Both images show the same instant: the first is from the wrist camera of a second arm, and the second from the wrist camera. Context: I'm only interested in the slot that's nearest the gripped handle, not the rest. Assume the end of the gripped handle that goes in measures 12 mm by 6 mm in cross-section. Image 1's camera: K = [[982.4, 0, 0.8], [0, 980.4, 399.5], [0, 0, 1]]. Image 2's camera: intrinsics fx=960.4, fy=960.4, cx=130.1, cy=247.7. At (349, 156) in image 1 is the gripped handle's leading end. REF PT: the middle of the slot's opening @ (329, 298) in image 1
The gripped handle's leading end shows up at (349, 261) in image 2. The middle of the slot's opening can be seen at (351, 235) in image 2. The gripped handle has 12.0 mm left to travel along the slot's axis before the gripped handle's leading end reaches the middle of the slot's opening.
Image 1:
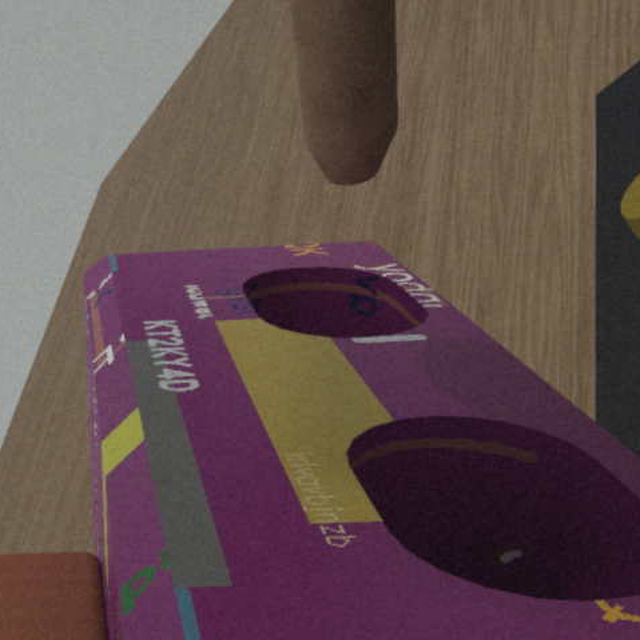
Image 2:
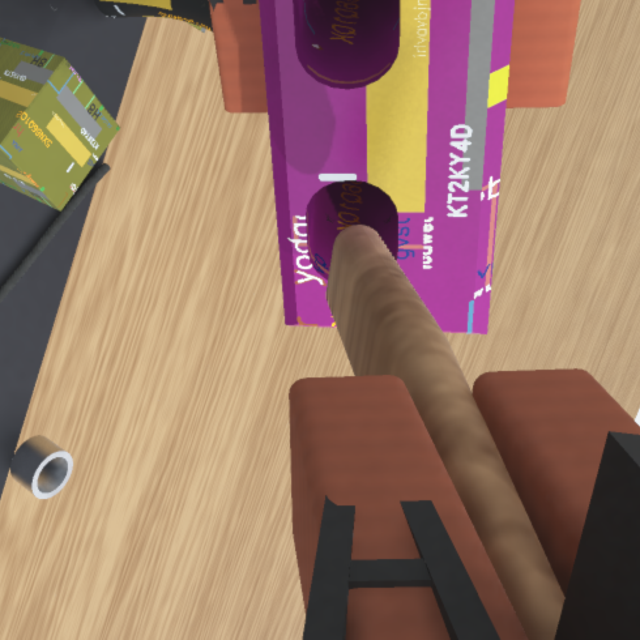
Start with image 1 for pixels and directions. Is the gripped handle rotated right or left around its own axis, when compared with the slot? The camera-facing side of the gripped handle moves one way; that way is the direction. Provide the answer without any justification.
Left

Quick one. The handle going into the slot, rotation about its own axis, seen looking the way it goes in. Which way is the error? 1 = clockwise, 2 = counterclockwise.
1

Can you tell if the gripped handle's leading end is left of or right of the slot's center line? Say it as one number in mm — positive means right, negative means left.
+0.7

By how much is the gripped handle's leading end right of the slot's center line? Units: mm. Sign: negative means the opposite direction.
+0.7

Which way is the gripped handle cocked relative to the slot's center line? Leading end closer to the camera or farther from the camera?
Farther

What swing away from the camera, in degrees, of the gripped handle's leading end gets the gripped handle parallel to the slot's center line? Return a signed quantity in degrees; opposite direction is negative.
-23

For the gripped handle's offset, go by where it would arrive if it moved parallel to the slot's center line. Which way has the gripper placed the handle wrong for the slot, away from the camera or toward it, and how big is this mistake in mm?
Toward the camera, 4.6 mm.

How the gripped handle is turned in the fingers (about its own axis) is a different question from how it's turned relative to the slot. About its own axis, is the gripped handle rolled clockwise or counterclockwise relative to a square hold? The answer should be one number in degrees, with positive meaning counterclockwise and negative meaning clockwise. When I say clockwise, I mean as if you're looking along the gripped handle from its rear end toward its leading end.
-9

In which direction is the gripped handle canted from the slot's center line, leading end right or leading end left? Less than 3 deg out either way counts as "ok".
Right

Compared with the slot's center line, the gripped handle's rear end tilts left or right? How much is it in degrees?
Left, 6 deg

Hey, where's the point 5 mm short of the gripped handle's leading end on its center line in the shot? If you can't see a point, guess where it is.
(345, 93)

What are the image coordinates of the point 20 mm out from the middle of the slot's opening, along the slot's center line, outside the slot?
(347, 32)

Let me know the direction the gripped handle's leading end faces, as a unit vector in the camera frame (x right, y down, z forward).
[0.29, 0.70, 0.66]

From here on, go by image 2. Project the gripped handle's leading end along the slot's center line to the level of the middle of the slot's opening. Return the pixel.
(355, 208)

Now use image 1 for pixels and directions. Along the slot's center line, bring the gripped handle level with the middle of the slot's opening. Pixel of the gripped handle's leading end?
(338, 317)

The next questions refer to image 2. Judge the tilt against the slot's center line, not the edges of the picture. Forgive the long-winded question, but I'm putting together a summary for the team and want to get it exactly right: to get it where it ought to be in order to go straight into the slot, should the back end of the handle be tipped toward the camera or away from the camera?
Away

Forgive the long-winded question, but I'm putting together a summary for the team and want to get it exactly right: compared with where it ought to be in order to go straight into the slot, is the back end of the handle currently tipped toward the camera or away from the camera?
Toward

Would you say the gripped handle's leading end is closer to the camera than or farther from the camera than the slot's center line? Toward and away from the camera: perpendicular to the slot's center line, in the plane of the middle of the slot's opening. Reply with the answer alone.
Closer

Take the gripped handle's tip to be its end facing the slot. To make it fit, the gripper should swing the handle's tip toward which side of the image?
Right

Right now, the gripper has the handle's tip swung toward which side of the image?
Left
